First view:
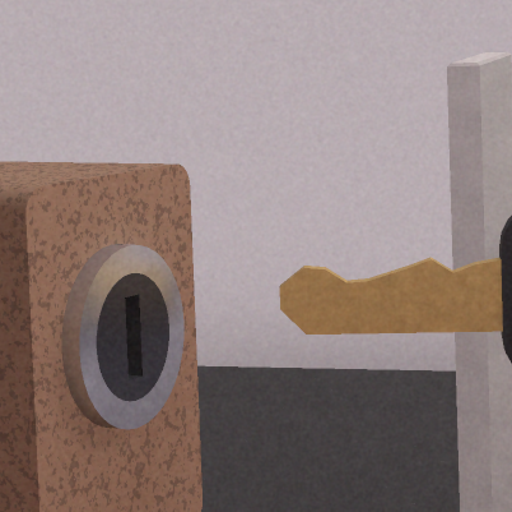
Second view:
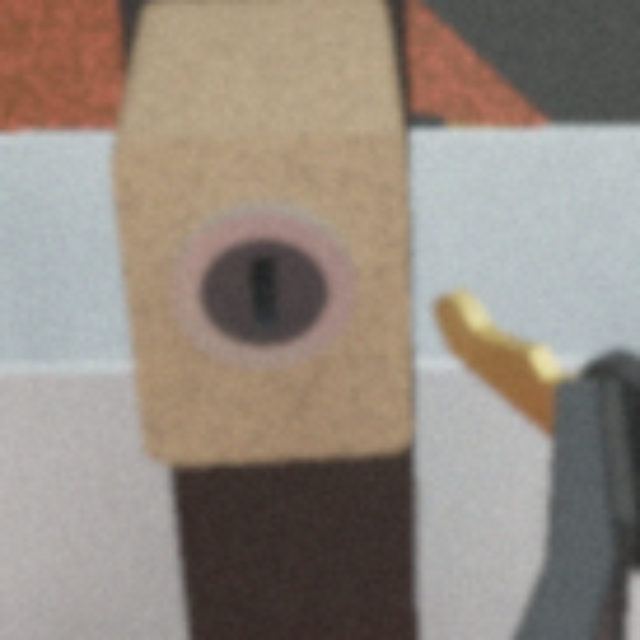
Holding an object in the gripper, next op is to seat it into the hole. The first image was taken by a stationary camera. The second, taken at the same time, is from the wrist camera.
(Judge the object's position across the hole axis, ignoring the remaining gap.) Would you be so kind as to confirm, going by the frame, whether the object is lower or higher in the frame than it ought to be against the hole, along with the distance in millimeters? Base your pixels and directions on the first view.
Higher, 5.8 mm
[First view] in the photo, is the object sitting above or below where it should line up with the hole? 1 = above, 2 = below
1
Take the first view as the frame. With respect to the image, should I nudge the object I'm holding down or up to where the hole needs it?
down
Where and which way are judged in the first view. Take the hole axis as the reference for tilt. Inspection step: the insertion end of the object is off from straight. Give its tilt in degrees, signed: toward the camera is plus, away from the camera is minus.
28.5°
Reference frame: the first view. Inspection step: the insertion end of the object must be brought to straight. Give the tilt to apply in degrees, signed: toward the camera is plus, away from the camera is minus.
-28.5°
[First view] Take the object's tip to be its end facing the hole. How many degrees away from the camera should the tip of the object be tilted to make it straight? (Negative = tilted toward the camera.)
28.5°
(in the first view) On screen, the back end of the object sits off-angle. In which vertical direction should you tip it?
Down
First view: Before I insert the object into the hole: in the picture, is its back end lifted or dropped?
Lifted
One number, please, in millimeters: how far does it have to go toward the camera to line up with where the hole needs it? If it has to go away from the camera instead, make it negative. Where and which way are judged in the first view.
+19.0 mm
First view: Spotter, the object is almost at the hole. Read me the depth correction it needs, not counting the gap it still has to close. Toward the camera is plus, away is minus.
+19.0 mm
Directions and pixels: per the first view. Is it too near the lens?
No
